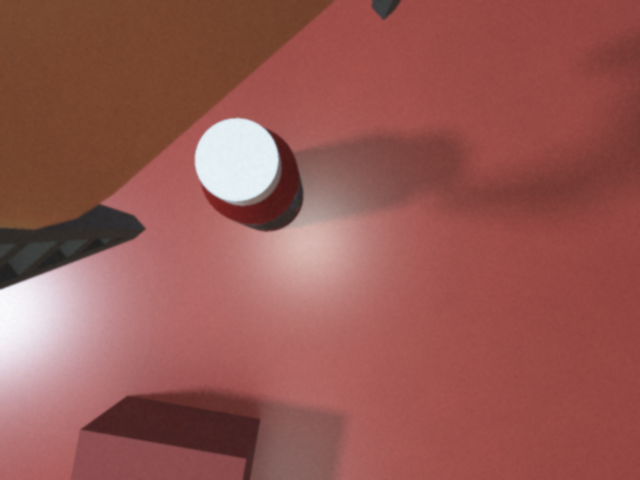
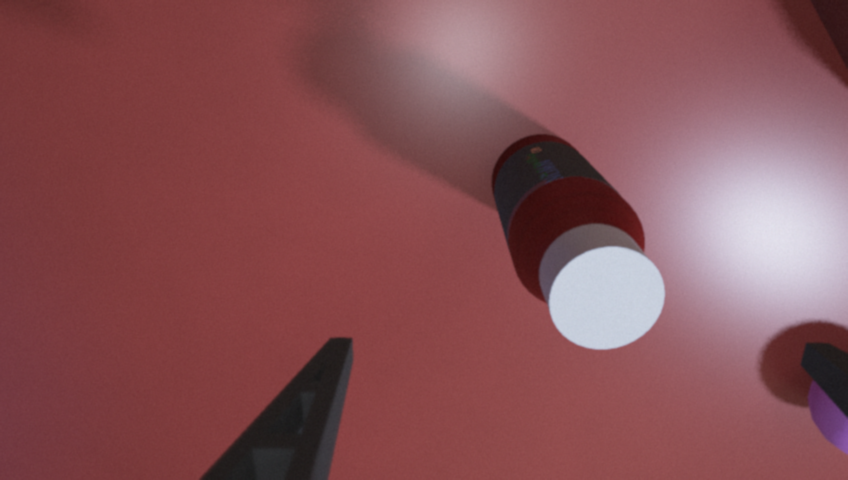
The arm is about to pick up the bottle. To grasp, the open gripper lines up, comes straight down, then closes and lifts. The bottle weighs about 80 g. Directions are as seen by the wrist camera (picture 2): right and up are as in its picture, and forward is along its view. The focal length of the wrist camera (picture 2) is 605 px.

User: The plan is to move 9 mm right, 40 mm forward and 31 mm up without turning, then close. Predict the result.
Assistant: A finger catches its edge, and pushes it aside.
